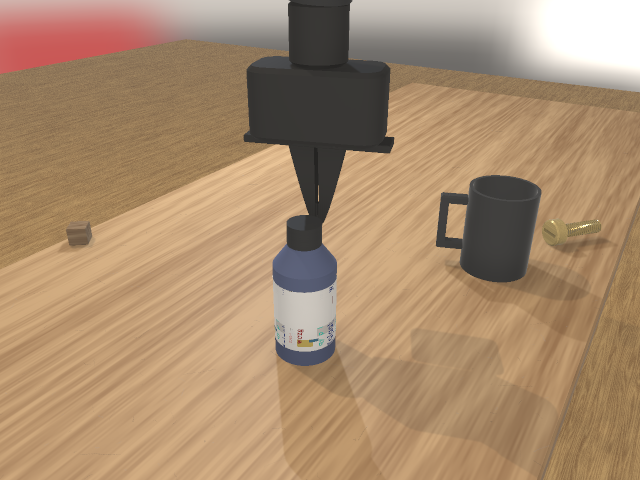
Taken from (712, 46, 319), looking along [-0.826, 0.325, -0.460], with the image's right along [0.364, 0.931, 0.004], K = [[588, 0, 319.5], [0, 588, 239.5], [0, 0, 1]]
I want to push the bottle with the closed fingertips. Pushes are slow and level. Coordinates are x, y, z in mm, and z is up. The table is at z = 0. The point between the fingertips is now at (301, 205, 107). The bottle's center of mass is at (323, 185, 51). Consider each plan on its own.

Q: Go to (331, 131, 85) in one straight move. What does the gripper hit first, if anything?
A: The bottle

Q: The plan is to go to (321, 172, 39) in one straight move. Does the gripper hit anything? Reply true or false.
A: true

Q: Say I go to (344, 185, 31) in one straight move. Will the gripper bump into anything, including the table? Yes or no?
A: Yes
